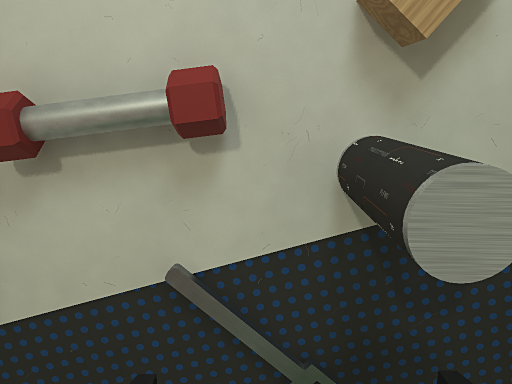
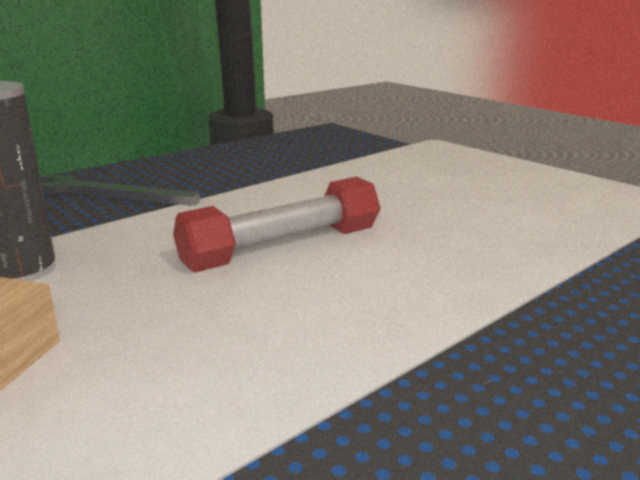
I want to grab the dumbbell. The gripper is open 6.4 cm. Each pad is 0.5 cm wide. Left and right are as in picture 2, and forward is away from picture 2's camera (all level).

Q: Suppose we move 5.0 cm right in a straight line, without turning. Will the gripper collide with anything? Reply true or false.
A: false
